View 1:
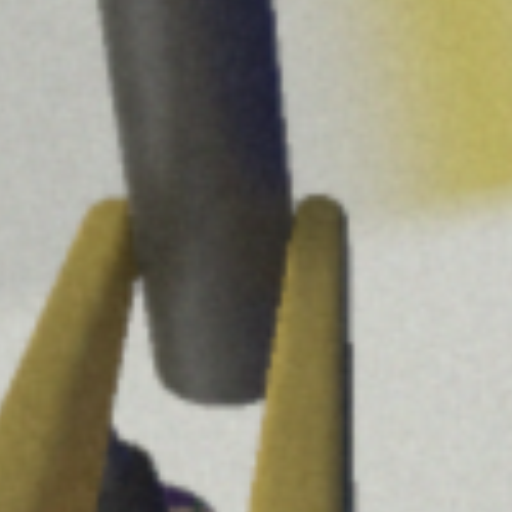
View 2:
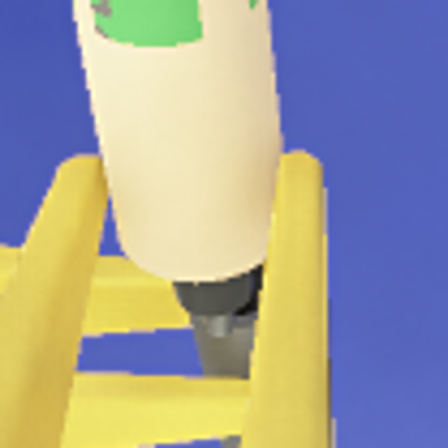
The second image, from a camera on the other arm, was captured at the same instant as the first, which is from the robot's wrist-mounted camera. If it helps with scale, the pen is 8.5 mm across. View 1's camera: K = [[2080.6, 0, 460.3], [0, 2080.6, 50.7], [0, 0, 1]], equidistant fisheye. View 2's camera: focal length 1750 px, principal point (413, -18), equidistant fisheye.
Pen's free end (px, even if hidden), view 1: (95, 423)
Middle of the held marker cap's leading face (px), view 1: (231, 358)
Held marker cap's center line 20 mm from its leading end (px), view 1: (204, 149)
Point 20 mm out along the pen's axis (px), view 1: (45, 232)
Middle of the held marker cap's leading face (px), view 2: (239, 283)
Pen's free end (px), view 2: (220, 327)
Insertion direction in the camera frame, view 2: [-0.03, -0.80, -0.60]
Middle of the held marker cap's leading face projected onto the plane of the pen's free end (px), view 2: (233, 242)
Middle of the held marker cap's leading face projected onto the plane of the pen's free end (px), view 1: (243, 415)
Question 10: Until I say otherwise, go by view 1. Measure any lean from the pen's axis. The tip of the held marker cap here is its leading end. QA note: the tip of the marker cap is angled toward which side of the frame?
Left
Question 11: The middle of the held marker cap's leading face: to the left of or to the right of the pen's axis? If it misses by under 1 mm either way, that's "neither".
Right
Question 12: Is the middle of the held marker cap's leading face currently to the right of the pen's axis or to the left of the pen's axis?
Right
